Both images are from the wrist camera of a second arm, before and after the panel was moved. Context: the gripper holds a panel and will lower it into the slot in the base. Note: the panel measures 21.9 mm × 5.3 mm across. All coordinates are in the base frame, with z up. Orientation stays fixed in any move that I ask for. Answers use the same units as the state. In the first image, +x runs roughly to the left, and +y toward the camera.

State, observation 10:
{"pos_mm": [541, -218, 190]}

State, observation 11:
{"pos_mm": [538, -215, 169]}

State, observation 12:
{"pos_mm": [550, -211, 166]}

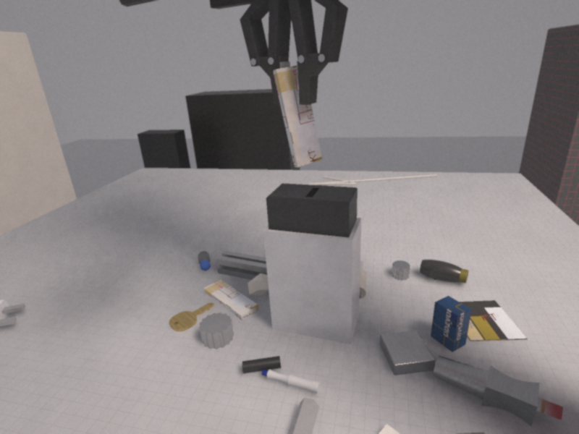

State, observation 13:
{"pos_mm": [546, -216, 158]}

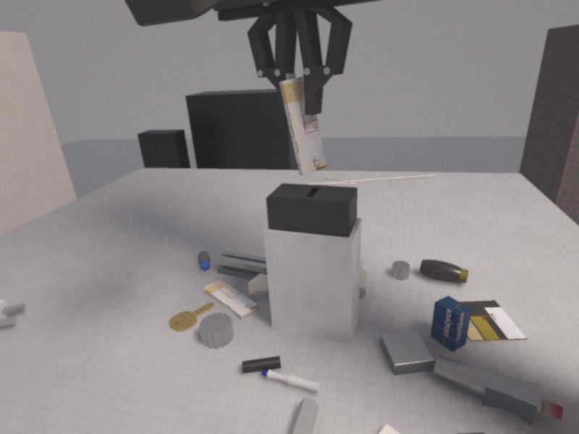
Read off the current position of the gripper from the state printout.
[546, -216, 158]
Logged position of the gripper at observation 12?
[550, -211, 166]
